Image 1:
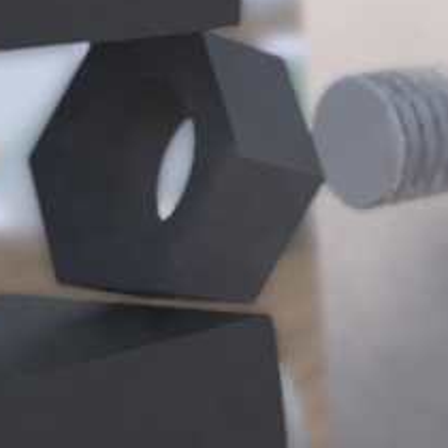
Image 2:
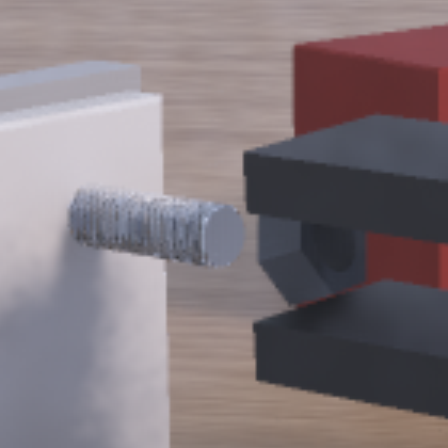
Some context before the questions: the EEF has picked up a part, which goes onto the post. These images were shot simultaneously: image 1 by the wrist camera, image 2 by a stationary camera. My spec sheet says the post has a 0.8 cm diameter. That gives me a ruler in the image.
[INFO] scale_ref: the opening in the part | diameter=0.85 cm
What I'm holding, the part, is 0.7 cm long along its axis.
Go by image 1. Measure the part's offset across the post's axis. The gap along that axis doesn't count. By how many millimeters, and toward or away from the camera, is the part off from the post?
0.7 mm toward the camera.

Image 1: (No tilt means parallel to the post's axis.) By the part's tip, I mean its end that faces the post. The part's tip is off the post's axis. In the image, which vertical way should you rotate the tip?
Up

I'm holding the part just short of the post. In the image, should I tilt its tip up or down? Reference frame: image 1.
Up

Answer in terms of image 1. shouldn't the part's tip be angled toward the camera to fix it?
yes

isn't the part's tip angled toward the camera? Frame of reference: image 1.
no

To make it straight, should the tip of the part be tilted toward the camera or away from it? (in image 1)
The tip should be tilted 13° toward the camera.

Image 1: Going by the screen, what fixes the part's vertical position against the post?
Bring it higher
